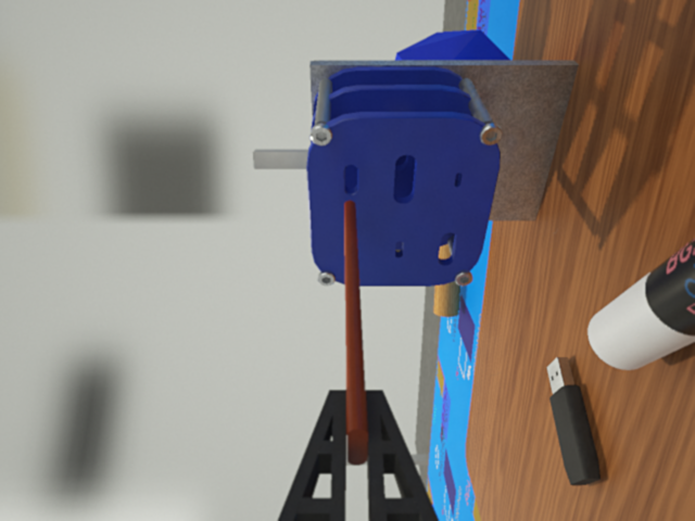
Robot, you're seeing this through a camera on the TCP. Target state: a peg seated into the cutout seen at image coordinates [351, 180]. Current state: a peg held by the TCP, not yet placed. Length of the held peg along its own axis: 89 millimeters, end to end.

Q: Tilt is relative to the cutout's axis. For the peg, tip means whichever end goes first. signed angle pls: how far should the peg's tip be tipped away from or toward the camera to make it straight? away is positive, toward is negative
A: -5°
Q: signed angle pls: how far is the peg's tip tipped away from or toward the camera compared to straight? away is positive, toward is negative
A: +5°
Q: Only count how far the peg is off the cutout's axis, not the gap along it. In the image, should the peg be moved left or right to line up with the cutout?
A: Right
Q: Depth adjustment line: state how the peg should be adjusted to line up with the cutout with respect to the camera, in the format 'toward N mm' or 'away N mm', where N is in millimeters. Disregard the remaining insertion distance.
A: toward 8.0 mm
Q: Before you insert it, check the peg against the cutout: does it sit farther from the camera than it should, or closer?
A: Farther
